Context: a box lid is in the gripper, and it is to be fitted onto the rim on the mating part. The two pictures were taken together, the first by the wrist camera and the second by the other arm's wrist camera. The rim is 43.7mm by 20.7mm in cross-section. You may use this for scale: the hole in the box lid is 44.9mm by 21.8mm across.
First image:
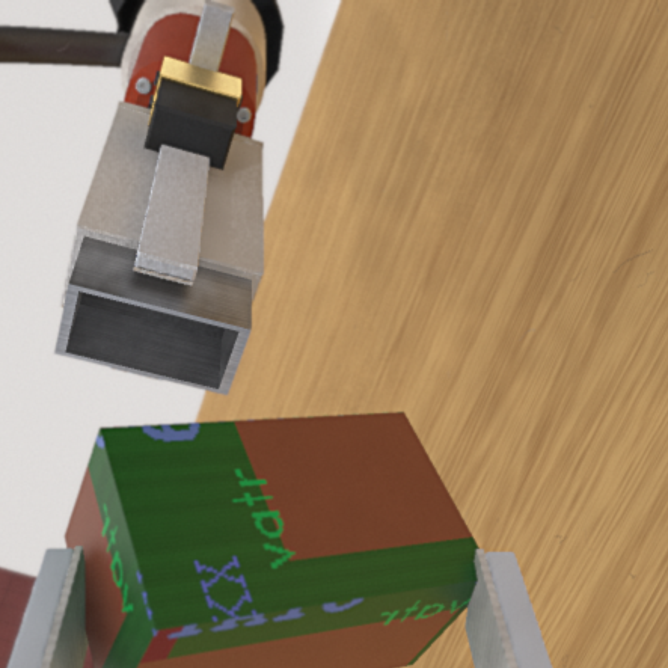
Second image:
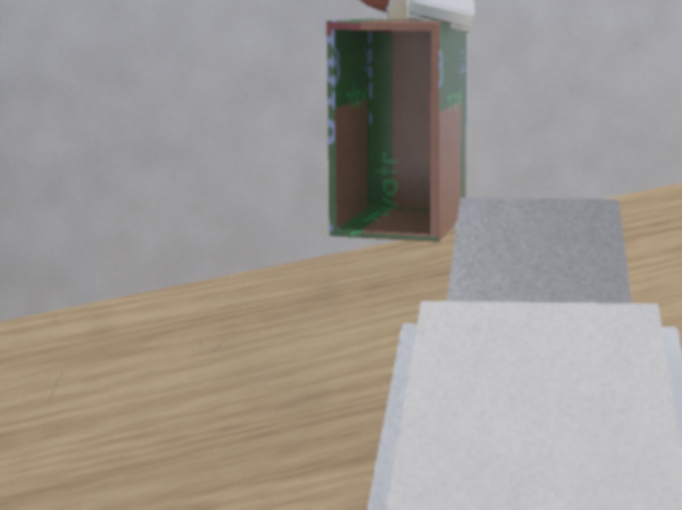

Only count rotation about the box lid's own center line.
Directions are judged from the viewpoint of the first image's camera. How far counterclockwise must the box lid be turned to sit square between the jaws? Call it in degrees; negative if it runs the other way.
21

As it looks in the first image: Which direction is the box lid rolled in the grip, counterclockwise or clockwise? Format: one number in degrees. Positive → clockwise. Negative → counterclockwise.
21

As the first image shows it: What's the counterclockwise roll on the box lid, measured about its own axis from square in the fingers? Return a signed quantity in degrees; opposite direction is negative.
-21

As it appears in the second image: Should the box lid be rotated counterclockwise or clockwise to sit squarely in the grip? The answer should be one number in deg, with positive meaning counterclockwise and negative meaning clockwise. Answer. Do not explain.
-21
